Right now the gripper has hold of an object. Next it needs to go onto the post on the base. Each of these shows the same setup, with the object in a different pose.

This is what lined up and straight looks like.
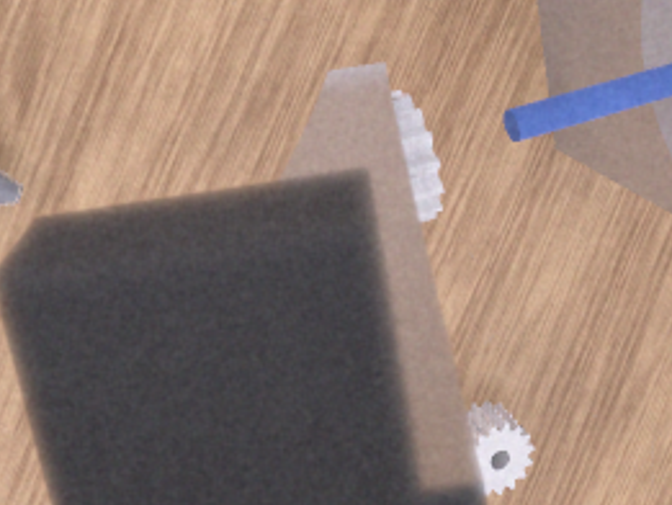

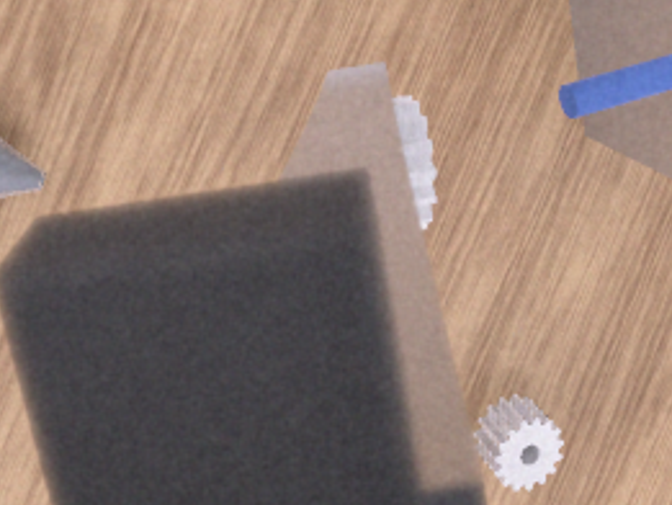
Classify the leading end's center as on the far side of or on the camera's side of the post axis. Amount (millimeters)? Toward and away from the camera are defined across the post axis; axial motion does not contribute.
Far side, 9.7 mm
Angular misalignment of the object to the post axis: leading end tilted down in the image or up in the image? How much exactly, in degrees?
Down, 10°
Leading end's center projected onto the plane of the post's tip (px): [547, 123]
